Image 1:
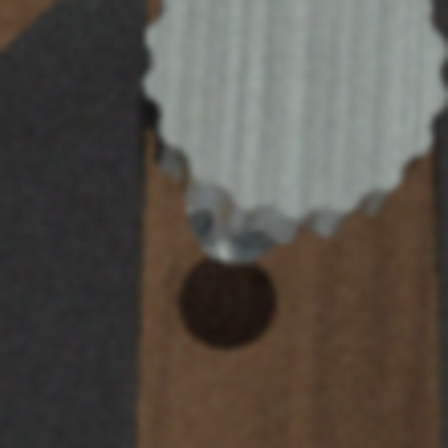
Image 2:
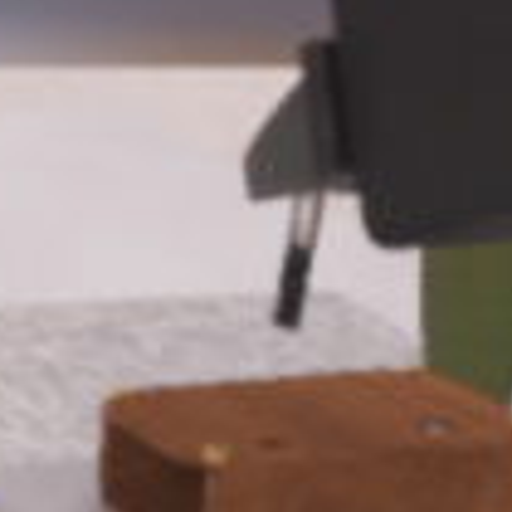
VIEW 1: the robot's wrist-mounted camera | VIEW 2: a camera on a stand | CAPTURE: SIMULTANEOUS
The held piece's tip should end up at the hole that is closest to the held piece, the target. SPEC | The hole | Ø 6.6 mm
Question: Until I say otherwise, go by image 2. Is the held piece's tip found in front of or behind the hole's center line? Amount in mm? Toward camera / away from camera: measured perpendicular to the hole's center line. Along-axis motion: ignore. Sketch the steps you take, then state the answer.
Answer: Lower end at [285, 326], hole at [273, 439]
Gap along the axis ≈ 21.5 mm
Pushed straight in, it lands at [275, 437]
Its miss has a component of 2.0 px away from the viewer
Scale that way ≈ 1.57 px/mm
Offset = 2.0 / 1.57 = 1.3 mm
Answer: Behind, 1.3 mm
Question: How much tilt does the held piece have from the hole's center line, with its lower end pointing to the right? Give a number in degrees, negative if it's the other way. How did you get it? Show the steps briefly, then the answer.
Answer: Lower end at [285, 326]
20 mm back along its center line: [305, 220]
If it were straight, that would be at [294, 220]
The difference has a component of 10.2 px to the right
At about 5.5 px/mm, that's 10.2 / 5.5 = 1.9 mm
Its back end leans asin(1.9 / 20) = 5° that way, so its lower end points to the left
Answer: -5
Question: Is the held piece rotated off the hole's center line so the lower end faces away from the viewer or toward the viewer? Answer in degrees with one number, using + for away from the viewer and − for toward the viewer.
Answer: -3
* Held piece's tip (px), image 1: [236, 214]
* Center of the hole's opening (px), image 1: [227, 298]
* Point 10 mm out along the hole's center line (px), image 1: [223, 268]
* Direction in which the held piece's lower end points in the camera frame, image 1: [-0.11, 0.23, 0.97]
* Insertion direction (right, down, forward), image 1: [0.00, 0.24, 0.97]
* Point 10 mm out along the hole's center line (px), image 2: [277, 388]
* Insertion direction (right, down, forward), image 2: [-0.05, 0.93, 0.35]
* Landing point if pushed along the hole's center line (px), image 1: [243, 286]
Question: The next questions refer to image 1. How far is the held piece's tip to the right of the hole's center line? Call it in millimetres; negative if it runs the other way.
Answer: 1.1
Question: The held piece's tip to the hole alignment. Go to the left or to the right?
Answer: Left
